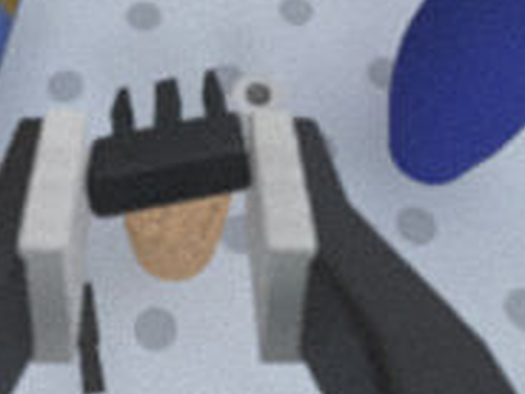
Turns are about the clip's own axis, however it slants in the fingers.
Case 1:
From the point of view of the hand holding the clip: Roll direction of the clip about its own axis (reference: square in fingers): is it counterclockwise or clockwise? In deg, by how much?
12° counterclockwise
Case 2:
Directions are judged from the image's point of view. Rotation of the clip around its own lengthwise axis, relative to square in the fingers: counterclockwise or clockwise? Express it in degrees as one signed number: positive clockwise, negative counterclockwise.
-12
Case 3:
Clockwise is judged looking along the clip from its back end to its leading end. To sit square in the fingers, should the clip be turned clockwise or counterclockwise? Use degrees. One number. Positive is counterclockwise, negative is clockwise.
-12
